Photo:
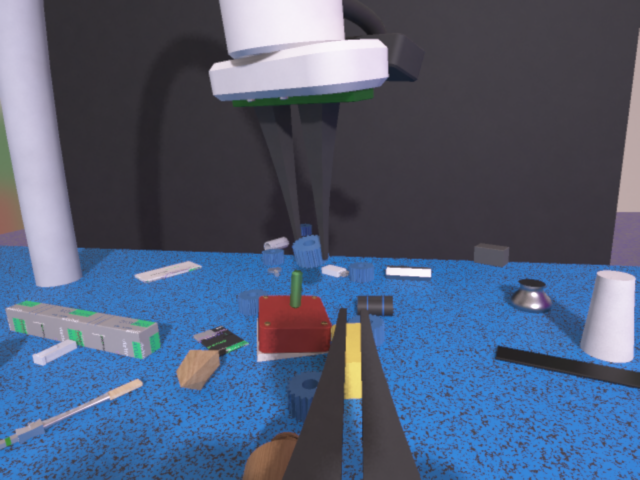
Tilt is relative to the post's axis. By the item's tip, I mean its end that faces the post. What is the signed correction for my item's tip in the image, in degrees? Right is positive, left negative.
-14.1°
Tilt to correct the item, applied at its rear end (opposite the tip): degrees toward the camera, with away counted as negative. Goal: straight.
-14.6°
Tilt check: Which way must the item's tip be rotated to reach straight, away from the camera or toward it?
The tip must be rotated 14.6° toward the camera.
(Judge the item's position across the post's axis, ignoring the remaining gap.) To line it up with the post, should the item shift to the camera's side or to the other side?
the camera's side
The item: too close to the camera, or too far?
Too far
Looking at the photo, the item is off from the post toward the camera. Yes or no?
No
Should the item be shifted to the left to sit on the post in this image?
Yes
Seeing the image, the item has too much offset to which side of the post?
The right
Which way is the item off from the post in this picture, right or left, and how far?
Right, 11 mm
